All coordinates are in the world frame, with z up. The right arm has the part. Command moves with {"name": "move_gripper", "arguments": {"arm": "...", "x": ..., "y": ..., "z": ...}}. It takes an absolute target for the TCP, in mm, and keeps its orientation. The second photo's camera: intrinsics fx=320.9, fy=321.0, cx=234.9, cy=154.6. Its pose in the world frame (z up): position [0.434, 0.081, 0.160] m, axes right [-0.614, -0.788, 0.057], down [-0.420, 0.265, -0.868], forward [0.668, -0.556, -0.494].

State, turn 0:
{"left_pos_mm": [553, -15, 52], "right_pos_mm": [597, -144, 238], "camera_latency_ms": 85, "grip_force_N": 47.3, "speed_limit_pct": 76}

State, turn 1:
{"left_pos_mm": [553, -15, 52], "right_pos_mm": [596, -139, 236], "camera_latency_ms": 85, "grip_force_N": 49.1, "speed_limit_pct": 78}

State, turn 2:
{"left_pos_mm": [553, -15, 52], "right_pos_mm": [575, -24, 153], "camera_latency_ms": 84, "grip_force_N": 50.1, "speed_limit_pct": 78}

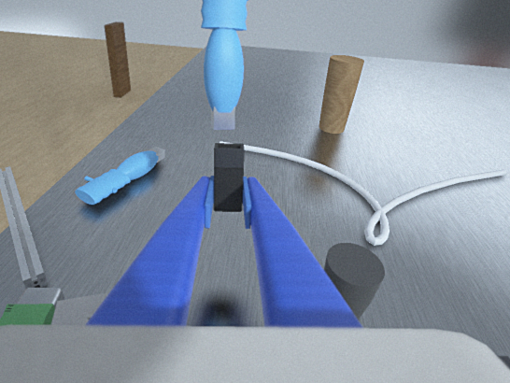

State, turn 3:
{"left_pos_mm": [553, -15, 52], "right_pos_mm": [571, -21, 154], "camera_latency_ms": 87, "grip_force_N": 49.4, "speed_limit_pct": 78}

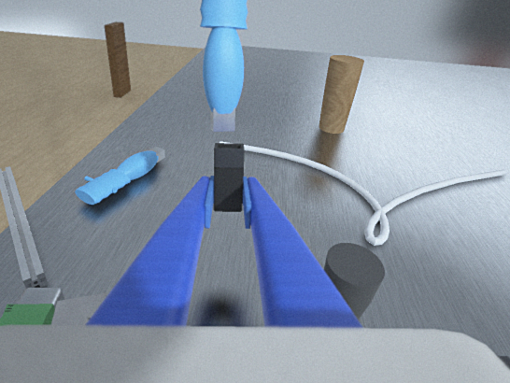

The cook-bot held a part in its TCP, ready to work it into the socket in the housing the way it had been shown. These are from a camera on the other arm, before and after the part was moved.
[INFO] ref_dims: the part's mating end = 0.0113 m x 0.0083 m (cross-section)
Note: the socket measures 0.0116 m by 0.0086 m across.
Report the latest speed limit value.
78%
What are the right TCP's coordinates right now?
[571, -21, 154]
